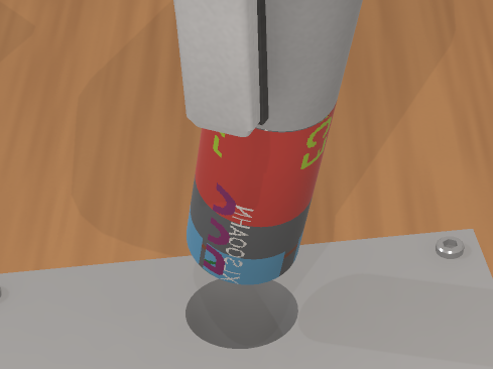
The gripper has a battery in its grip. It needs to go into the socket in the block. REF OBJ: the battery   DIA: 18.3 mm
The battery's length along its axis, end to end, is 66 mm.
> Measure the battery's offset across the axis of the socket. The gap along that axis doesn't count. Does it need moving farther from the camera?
No.
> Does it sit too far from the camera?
Yes.
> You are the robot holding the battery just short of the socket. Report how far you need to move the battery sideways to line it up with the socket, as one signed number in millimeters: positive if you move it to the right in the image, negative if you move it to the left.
-0.7 mm
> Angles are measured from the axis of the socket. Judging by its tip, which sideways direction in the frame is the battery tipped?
Left
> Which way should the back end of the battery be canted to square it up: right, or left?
It should be canted left.
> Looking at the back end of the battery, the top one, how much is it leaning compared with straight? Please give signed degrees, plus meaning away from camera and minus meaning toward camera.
-15.3°
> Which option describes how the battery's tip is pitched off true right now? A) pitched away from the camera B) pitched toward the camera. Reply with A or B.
A
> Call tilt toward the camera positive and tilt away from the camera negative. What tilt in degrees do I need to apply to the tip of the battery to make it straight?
+15.3°
